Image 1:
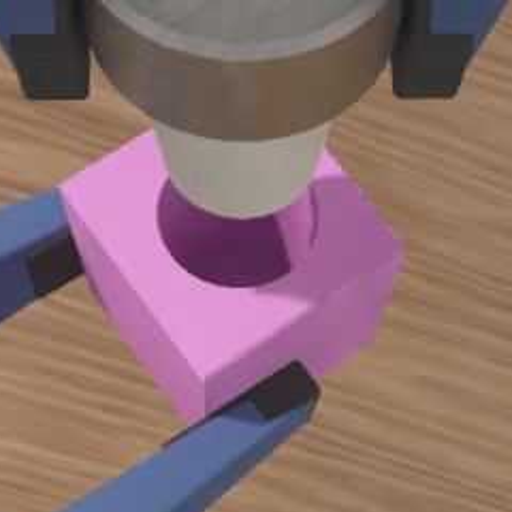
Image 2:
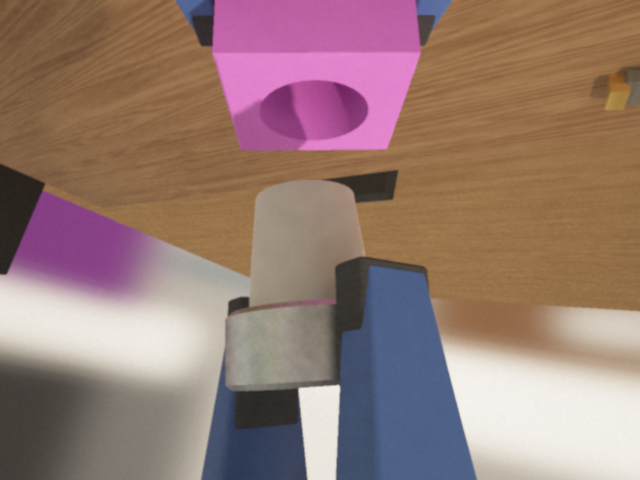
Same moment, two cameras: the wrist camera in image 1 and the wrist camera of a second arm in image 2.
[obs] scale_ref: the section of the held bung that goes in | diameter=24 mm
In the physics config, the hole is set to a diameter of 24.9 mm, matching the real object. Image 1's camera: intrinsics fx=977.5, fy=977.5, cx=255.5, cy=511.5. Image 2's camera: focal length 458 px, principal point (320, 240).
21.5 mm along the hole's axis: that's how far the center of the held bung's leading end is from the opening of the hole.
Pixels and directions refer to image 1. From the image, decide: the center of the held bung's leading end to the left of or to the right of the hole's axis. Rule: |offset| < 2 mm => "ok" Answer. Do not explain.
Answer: ok
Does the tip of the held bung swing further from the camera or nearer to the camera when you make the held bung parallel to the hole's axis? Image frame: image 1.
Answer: Further
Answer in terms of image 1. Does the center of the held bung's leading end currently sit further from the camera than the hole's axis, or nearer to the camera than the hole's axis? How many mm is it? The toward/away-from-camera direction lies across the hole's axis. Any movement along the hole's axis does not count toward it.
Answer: Nearer, 2.9 mm
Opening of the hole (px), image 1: (238, 213)
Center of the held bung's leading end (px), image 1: (241, 148)
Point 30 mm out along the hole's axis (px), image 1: (240, 87)
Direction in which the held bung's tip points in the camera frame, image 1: [-0.02, 0.26, 0.97]
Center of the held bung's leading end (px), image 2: (304, 199)
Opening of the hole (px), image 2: (314, 113)
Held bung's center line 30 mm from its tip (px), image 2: (313, 344)
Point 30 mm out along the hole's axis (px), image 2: (317, 239)
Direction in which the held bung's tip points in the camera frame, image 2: [-0.06, -0.96, 0.27]
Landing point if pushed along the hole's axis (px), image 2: (303, 110)
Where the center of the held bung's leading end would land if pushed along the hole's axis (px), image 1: (239, 230)
